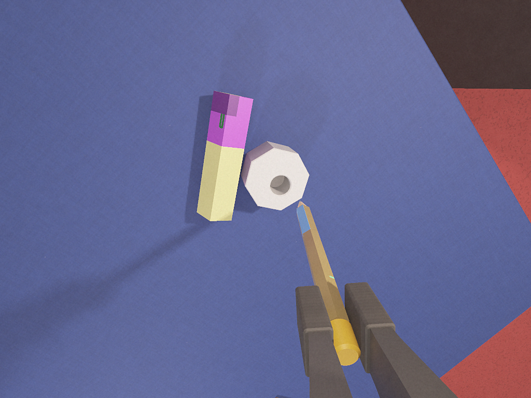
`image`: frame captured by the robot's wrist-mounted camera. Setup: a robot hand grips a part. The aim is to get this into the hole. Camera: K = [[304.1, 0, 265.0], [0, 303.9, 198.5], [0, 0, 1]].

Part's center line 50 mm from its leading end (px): x=311, y=238
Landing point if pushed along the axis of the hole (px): x=286, y=184
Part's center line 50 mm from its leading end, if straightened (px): x=326, y=234
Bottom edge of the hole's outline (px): x=280, y=195
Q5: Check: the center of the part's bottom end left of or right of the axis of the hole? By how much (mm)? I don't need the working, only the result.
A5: Right, 5.1 mm
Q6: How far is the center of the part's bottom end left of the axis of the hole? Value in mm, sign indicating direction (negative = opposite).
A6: -5.1
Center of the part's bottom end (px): x=300, y=201
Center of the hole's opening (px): x=280, y=185
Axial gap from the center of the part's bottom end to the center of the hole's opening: 37.5 mm
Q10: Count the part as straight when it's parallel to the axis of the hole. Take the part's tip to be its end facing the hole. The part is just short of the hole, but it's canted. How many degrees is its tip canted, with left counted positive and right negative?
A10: -9°
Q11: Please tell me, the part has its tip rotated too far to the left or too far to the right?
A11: Too far to the right.
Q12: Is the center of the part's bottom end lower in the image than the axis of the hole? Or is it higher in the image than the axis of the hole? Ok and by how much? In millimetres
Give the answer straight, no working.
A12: Higher, 0.5 mm
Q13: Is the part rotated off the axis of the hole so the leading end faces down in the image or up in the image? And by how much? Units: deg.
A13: Up, 3 degrees
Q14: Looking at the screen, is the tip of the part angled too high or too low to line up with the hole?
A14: Too high
